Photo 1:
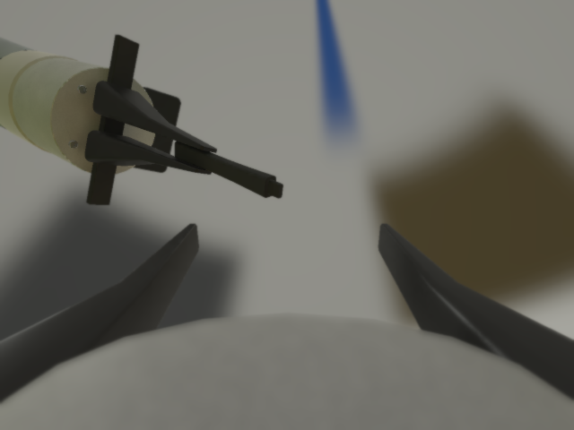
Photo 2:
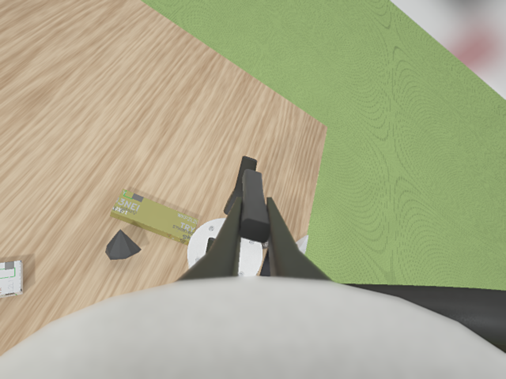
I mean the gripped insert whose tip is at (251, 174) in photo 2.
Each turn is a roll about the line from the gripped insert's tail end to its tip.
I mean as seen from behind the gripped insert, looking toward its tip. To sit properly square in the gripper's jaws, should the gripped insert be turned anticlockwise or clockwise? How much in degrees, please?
anticlockwise, 17°

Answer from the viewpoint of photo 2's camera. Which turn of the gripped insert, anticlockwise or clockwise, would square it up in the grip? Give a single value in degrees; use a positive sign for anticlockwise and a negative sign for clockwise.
17

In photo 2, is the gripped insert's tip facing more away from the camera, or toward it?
away
